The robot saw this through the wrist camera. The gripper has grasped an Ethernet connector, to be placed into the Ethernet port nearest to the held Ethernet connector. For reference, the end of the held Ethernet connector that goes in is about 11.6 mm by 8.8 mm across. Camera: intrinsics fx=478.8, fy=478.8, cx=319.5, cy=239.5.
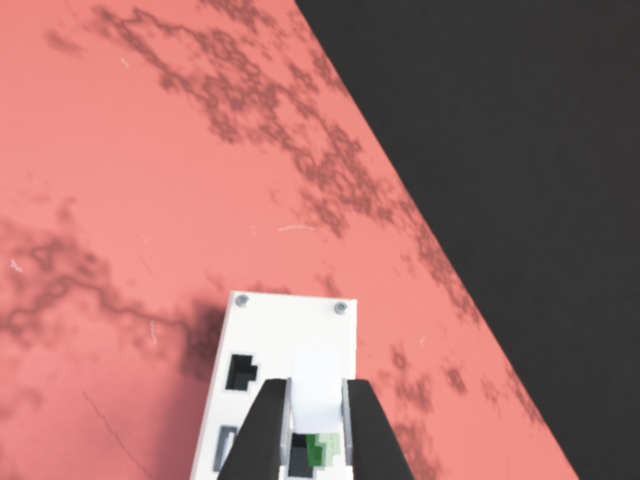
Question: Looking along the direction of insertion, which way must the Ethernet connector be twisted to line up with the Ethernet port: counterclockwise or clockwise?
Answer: clockwise
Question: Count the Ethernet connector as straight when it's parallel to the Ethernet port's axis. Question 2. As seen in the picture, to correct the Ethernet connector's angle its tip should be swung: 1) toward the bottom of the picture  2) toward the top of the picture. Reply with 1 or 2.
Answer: 2
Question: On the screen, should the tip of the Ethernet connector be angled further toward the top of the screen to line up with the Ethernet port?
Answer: Yes
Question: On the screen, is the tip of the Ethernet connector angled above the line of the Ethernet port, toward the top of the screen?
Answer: No
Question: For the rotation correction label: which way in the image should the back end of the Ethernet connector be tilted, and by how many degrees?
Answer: Right, 5°
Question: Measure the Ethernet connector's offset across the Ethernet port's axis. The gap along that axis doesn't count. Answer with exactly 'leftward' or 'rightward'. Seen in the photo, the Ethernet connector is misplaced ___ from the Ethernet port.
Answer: rightward
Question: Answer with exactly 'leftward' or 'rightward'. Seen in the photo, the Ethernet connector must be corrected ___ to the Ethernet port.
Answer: leftward
